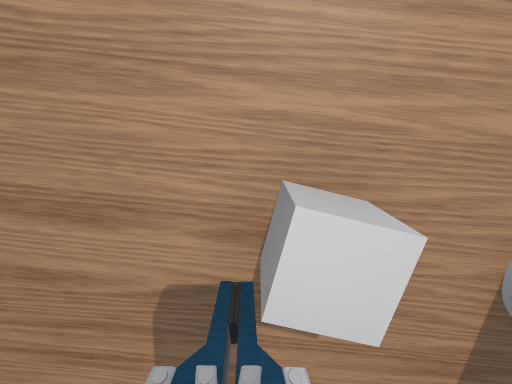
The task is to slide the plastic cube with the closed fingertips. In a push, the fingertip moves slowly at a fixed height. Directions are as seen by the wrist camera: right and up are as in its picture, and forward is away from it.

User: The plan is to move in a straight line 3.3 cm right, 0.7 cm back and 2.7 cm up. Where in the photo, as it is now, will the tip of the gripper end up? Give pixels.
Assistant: (309, 241)

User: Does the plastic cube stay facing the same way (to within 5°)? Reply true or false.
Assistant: false

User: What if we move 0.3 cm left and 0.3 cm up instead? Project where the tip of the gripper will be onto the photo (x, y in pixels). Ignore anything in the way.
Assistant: (230, 286)
